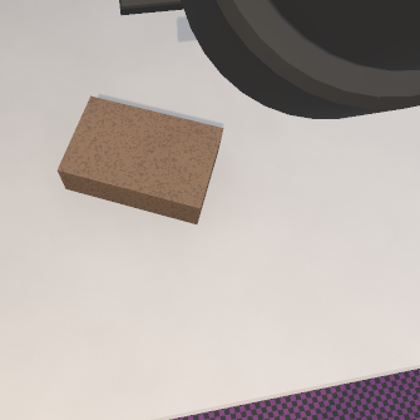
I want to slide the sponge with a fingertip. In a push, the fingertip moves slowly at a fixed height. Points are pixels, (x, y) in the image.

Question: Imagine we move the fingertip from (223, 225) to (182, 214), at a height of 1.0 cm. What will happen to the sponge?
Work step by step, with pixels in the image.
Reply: In the image, it goes mostly left.
The center of mass is at (143, 159).
The push's line passes below the center of mass.
Pushing left, below the center of mass, turns it clockwise.
Answer: It slides, and turns clockwise by about 10° (seen from above).
